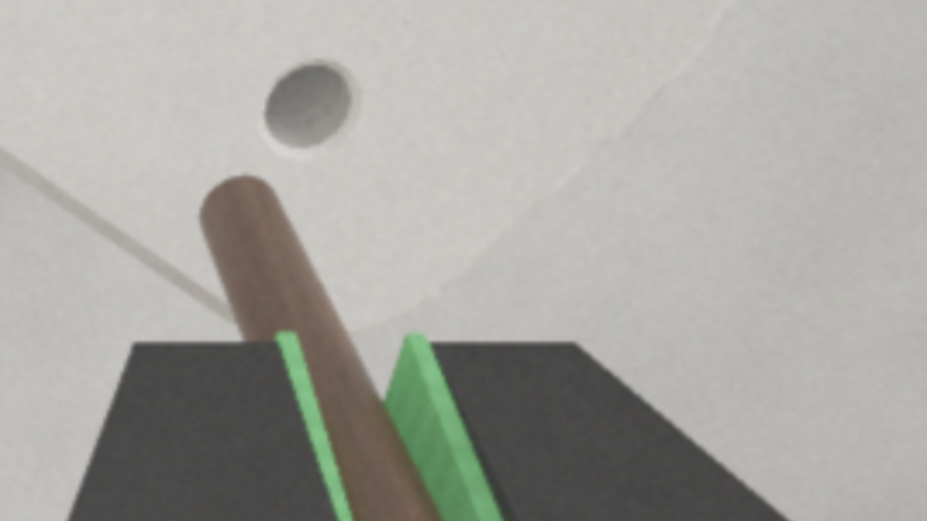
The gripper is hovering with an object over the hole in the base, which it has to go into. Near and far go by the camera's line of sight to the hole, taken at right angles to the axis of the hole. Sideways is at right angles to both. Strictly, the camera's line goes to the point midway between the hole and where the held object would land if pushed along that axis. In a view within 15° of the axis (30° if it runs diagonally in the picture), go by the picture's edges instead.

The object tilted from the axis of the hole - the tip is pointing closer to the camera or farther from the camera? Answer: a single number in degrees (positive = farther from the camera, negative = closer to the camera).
+2

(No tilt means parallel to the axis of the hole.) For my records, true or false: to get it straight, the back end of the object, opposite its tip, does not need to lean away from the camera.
False

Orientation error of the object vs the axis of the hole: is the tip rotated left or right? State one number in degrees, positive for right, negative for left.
-1

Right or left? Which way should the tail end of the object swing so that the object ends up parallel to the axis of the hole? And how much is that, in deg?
left, 1°

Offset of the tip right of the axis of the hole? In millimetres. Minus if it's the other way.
-6.5

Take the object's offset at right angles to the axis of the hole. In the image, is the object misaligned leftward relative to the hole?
Yes
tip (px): [238, 211]
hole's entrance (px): [309, 111]
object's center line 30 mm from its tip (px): [366, 501]
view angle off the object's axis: 27°
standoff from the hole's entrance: 8.5 mm
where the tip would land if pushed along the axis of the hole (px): [216, 154]
